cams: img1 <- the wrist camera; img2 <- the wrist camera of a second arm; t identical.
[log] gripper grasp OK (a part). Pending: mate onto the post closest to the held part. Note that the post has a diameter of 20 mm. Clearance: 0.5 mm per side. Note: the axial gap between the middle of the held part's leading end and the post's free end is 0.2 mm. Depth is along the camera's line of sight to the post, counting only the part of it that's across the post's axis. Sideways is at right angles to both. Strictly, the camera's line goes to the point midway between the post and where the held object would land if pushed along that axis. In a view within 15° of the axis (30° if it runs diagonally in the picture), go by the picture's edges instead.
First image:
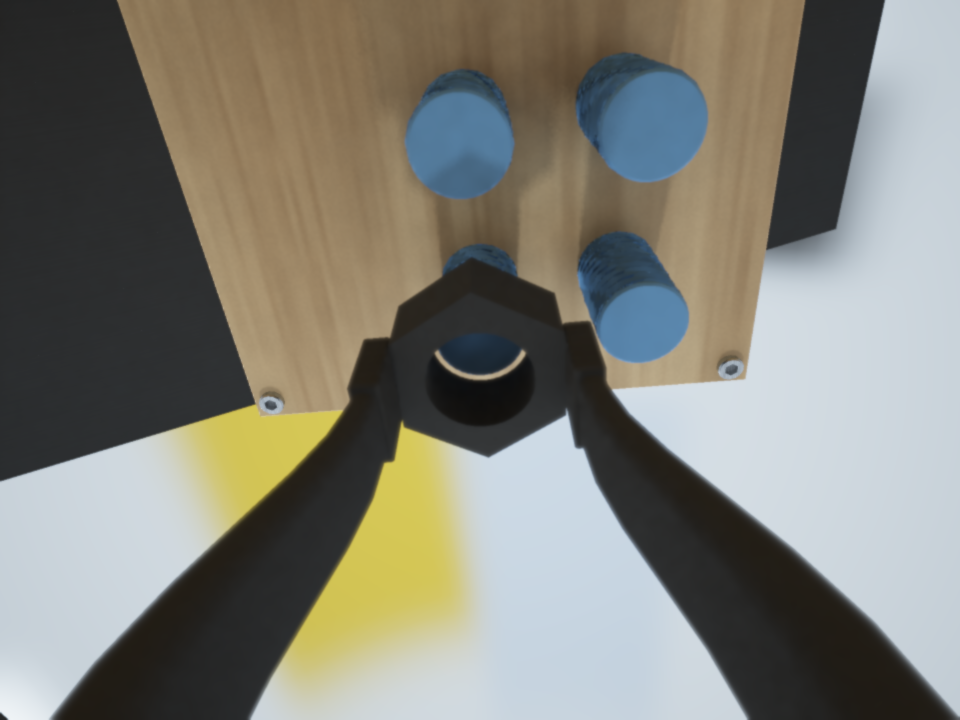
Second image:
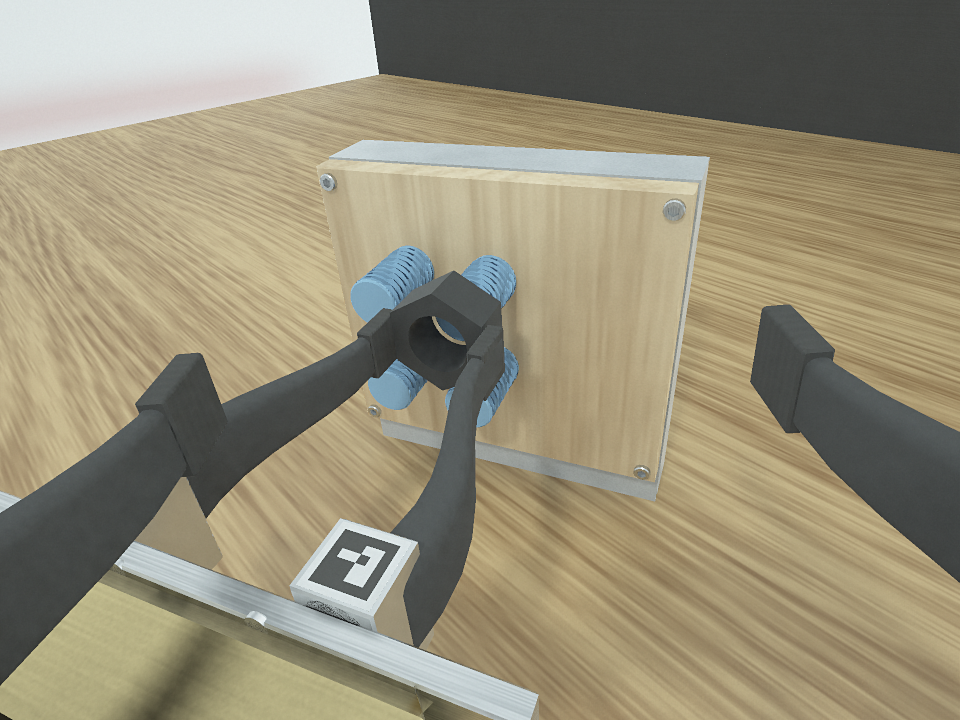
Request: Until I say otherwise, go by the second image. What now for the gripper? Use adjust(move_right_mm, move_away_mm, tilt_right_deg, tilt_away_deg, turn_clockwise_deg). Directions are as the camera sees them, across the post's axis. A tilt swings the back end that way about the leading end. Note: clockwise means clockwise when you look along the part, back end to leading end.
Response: adjust(0.0, -0.2, 0, 0, 0)
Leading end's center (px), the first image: [480, 338]
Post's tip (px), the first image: [479, 338]
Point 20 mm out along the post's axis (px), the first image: [479, 391]
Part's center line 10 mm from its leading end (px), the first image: [480, 362]
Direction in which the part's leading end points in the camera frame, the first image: [0.00, -0.51, 0.86]
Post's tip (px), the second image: [459, 318]
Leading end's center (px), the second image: [458, 319]
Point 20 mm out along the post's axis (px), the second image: [433, 348]
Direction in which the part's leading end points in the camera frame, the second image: [0.38, -0.54, 0.75]
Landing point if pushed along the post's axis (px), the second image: [458, 318]
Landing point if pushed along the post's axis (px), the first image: [480, 337]
